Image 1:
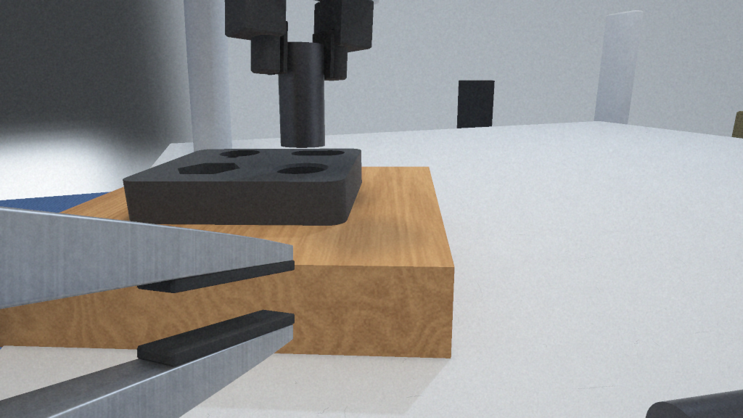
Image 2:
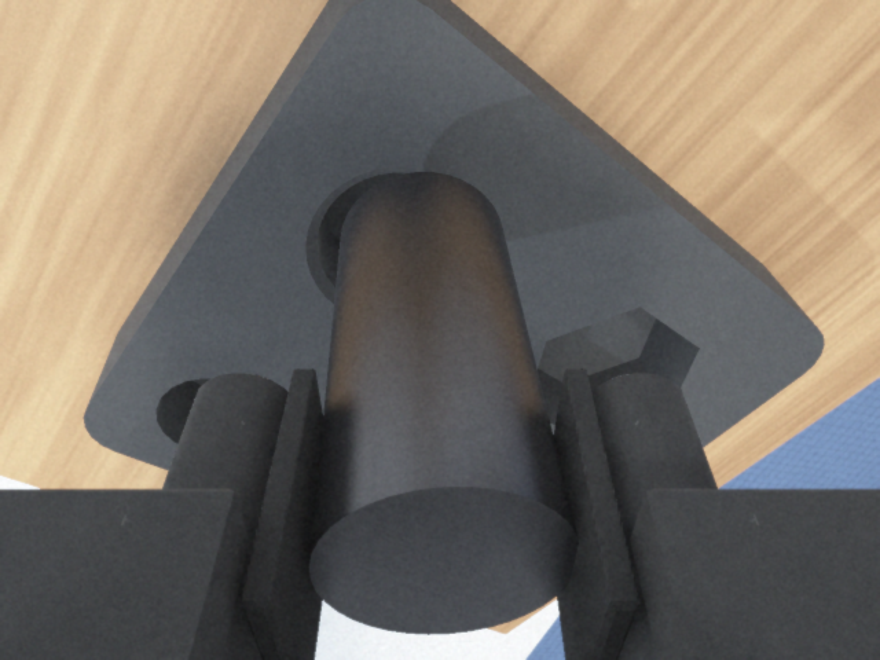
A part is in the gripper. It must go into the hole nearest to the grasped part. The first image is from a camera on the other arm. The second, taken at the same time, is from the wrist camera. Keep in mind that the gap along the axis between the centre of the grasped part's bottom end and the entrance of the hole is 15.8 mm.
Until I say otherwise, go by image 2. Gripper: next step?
Swing the part's rear end 3° to the right, pivoting on its leading end. Shift the part 4.1 mm to the left and 10.6 mm further from the camera. Then guide it straight in.

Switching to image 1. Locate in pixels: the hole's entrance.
(301, 168)

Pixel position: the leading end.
(303, 145)

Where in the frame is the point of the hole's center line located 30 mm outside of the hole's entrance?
(298, 119)

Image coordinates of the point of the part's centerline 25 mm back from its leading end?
(301, 102)

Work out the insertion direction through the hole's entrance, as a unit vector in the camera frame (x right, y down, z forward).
[0.01, 0.96, 0.28]

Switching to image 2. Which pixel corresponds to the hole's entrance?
(399, 252)

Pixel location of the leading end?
(422, 246)

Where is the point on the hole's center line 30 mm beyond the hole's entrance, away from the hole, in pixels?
(411, 357)

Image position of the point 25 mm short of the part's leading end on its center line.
(430, 350)

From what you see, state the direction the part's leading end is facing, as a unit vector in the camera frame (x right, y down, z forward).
[-0.06, -0.64, 0.76]

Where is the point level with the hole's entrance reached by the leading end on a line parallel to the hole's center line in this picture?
(414, 199)

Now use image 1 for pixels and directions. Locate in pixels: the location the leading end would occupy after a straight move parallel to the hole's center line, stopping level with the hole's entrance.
(304, 171)
